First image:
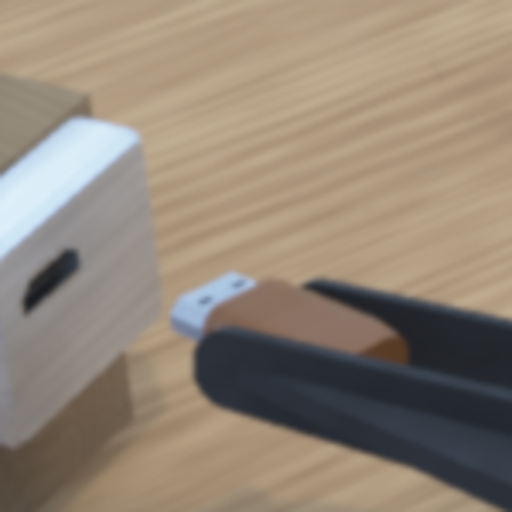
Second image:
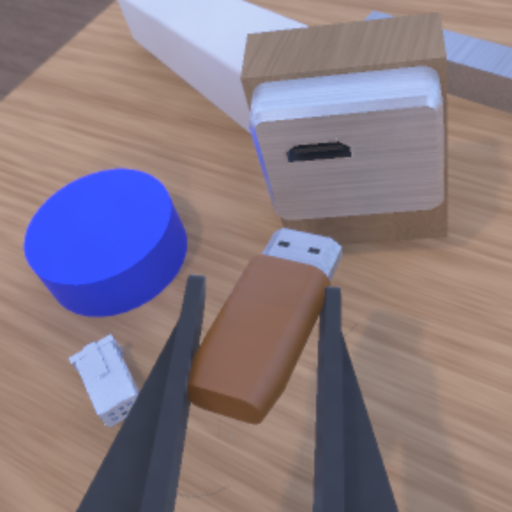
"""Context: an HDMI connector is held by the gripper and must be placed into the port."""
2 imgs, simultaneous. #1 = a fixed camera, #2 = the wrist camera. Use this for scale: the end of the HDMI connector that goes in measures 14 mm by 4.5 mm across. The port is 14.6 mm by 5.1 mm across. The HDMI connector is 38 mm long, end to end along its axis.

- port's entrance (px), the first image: (50, 278)
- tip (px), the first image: (206, 298)
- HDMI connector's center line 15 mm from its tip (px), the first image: (269, 325)
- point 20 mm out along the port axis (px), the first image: (160, 307)
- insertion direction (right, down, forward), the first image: [-0.89, -0.18, 0.42]
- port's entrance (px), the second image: (318, 151)
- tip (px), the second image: (308, 240)
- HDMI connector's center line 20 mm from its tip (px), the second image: (267, 318)
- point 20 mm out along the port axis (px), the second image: (315, 218)
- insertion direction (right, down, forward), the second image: [0.03, -0.77, 0.64]
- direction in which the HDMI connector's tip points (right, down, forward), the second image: [0.35, -0.67, 0.65]
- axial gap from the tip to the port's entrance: 29.2 mm
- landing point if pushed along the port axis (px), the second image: (312, 137)
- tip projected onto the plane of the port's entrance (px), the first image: (44, 256)
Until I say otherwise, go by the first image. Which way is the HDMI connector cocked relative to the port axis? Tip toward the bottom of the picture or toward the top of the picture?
up
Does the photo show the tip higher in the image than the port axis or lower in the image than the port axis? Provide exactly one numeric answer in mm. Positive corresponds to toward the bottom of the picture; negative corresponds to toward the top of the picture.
-3.0
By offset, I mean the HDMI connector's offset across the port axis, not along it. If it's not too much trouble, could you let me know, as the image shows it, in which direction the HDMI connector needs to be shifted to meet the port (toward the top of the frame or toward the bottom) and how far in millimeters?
Toward the bottom of the frame, 3.0 mm
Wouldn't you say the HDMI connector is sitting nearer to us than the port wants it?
Yes
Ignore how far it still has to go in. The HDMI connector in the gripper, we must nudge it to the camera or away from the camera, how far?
Away from the camera, 3.2 mm.
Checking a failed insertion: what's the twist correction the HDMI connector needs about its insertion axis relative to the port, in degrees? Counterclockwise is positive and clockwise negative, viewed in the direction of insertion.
3°
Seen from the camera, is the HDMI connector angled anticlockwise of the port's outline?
No
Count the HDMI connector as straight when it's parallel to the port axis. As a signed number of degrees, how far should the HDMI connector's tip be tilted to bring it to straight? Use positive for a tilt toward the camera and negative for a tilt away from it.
+18°
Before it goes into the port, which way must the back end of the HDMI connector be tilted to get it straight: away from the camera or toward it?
The back end must be tilted 18° away from the camera.
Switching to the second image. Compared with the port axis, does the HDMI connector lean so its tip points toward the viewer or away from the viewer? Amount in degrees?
4° away
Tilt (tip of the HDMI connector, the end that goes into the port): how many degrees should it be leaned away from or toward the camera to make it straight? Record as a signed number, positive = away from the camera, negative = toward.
-4°
